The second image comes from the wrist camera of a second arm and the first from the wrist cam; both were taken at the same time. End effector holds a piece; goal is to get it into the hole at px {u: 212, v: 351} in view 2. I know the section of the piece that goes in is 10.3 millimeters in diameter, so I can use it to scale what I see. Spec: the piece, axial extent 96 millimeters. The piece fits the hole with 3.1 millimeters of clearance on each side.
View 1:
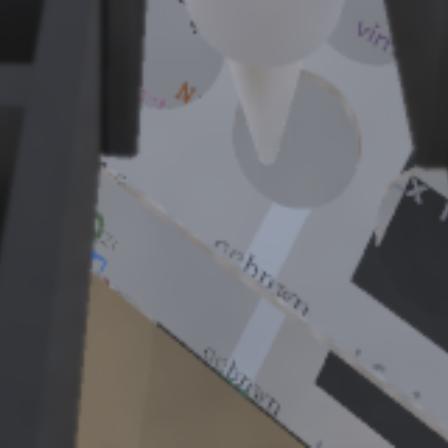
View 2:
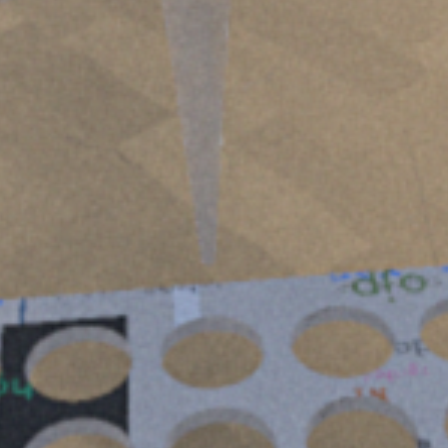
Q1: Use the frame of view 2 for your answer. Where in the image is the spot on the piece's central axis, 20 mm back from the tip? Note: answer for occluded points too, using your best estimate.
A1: [202, 142]
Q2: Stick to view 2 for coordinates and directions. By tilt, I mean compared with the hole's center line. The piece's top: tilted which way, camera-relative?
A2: Away from the camera.
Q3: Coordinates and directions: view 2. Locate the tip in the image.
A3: [208, 261]
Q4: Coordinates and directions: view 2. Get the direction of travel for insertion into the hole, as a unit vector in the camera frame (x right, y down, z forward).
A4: [0.01, 0.69, 0.73]
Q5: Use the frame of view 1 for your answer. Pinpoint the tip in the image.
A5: [267, 155]
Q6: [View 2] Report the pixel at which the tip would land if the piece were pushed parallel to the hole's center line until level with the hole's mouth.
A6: [213, 318]
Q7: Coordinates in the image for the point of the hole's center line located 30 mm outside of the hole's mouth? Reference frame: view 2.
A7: [198, 190]
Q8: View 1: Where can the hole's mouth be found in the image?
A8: [296, 136]
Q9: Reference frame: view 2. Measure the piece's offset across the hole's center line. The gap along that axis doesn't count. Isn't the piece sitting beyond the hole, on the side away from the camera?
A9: Yes
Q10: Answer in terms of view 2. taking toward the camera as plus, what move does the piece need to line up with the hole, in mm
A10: +7.8 mm
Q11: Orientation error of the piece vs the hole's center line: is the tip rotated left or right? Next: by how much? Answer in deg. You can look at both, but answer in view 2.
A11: 2 deg left
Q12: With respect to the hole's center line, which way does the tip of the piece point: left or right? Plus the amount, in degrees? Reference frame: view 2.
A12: 2 deg left
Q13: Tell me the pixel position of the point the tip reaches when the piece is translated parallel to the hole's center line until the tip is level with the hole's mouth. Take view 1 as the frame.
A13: [261, 189]
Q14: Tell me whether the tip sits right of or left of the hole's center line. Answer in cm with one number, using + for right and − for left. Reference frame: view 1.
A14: -0.31
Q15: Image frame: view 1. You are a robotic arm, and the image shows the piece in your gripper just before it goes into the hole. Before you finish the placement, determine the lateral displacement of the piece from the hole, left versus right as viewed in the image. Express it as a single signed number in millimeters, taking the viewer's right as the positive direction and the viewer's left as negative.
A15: -3.1 mm
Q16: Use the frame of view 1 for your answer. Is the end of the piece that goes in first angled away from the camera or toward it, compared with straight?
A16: away
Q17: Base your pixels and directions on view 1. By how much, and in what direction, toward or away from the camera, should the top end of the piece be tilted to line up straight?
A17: 4° away from the camera
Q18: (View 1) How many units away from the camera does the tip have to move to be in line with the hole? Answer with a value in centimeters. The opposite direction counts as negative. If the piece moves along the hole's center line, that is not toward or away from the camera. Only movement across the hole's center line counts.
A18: +0.72
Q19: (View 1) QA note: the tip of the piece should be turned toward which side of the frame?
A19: Left
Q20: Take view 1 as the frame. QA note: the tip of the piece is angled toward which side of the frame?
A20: Right
